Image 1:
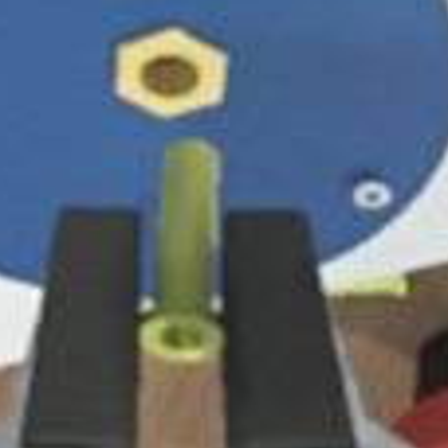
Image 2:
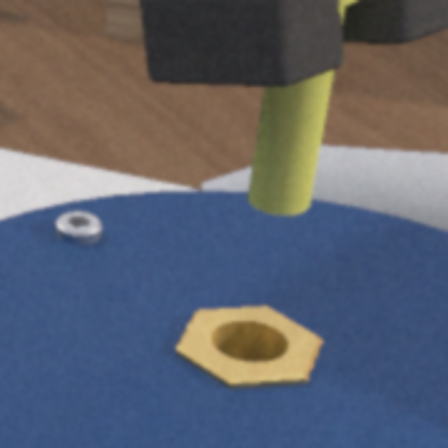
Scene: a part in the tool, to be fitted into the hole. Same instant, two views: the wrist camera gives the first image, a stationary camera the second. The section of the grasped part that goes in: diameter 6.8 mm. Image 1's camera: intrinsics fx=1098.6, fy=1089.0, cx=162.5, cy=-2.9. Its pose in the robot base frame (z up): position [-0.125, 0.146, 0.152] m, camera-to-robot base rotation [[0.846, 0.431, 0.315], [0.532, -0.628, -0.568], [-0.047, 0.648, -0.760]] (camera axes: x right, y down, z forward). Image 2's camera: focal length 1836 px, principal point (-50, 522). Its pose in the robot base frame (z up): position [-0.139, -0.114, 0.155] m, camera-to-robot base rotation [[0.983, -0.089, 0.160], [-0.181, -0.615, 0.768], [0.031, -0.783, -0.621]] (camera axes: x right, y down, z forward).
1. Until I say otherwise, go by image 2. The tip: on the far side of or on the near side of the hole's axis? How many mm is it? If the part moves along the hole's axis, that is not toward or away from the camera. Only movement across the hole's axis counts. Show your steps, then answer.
Image 2: tip at (278, 199), hole at (249, 341)
Image 1: tip at (191, 157), hole at (169, 76)
Let g be the gap along the axis, d the offset away from image 2's camera, and s the offset to the right in image 2
s ≈ 0.7 mm
In image 2 it looks 15.6 mm out along the axis: 0.85 g + 0.53 d = 15.6
In image 1 it looks 10.1 mm out along the axis: 0.7 g - 0.43 d + 0.56 s = 10.1
Solving: g = 16.1 mm, d = 3.6 mm
So: 3.6 mm to the far side
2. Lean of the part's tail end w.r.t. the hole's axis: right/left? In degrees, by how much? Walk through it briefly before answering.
Tip at (278, 199)
10 mm back along its center line: (292, 116)
If it were straight, that would be at (291, 115)
The difference has a component of 0.5 px right
At about 9.56 px/mm, that's 0.5 / 9.56 = 0.1 mm
Its tail end leans asin(0.1 / 10) = 1° that way, so its tip points left
So: 1° right
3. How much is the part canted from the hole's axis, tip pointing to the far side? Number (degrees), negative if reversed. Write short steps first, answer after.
Tip at (278, 199)
10 mm back along its center line: (292, 116)
If it were straight, that would be at (291, 115)
The difference has a component of 0.8 px to the near side
At about 4.13 px/mm, that's 0.8 / 4.13 = 0.2 mm
Its tail end leans asin(0.2 / 10) = 1° that way, so its tip points to the far side
So: 1
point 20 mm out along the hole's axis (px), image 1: (162, 187)
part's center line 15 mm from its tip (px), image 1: (185, 254)
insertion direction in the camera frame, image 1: [0.05, -0.65, 0.76]
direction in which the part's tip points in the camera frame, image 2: [-0.03, 0.77, 0.64]
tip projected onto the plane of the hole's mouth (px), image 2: (258, 325)
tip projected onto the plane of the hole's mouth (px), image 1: (194, 69)
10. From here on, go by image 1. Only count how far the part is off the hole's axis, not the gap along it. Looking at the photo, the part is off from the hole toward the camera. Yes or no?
Yes
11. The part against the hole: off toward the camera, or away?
toward the camera
